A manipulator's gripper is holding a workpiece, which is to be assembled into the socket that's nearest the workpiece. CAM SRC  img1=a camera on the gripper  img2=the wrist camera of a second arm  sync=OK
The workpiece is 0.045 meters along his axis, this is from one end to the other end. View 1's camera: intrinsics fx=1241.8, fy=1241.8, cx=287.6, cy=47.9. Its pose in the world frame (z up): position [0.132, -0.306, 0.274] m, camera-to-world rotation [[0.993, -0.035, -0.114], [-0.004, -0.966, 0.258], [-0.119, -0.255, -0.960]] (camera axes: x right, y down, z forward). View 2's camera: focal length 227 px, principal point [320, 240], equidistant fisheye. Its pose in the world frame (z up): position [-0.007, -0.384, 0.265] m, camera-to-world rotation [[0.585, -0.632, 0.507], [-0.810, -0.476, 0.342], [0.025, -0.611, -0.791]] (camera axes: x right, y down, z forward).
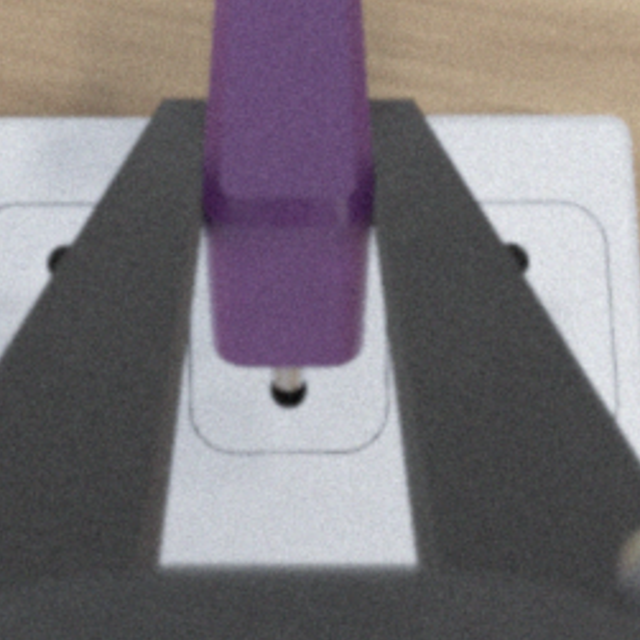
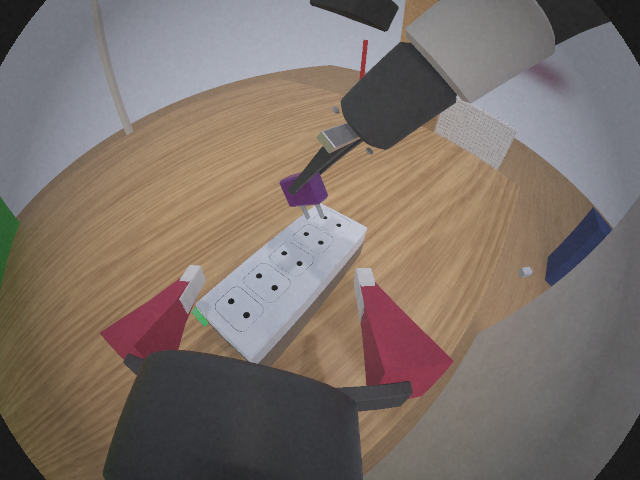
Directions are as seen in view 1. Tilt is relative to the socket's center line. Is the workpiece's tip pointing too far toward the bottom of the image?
Yes
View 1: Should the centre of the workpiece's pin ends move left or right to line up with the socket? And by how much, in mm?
0.0 mm
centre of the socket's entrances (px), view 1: [288, 324]
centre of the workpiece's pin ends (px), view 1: [288, 313]
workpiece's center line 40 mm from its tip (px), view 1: [288, 98]
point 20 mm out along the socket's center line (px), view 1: [288, 318]
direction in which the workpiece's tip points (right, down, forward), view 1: [0.00, 0.74, 0.68]
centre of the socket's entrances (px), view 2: [313, 238]
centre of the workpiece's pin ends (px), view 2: [315, 218]
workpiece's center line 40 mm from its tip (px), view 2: [299, 179]
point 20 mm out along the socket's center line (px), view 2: [314, 224]
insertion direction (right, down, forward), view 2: [-0.09, 0.68, 0.73]
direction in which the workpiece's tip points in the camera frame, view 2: [0.35, 0.83, 0.43]
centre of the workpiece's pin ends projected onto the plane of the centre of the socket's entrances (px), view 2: [313, 238]
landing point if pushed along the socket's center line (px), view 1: [288, 323]
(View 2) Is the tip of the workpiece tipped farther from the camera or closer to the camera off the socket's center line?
closer
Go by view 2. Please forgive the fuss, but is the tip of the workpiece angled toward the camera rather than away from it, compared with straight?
Yes
